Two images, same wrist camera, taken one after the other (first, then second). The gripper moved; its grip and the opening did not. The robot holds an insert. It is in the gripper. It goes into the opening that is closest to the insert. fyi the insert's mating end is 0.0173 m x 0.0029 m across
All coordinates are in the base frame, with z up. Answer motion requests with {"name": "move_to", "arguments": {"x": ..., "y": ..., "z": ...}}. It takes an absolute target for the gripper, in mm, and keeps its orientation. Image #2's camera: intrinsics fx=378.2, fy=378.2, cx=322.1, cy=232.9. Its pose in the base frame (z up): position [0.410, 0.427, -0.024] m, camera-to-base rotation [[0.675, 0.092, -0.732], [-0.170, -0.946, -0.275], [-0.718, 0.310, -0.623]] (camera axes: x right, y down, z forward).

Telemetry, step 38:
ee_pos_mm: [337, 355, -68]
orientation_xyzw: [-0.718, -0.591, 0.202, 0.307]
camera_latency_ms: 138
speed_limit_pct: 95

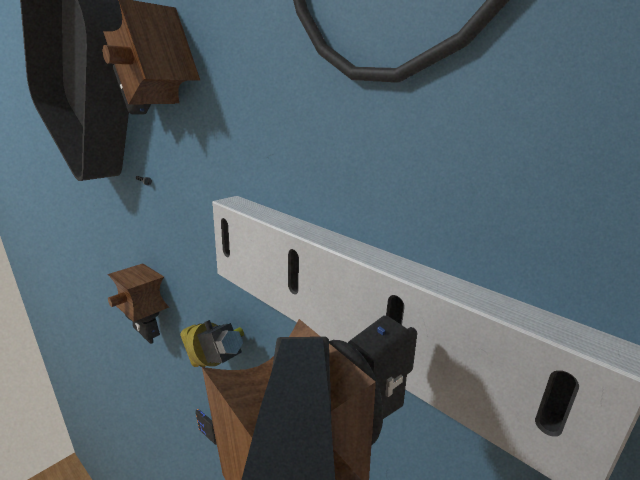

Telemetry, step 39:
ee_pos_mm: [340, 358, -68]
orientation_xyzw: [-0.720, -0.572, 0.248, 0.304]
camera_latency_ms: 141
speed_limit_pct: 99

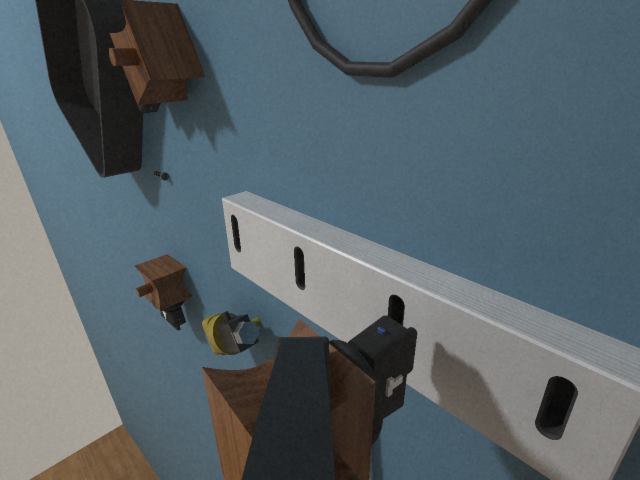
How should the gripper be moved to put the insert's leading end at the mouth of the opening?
{"name": "move_to", "arguments": {"x": 330, "y": 362, "z": -74}}
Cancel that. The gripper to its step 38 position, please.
{"name": "move_to", "arguments": {"x": 337, "y": 355, "z": -68}}
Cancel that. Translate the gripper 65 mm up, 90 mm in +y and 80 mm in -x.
{"name": "move_to", "arguments": {"x": 260, "y": 448, "z": -3}}
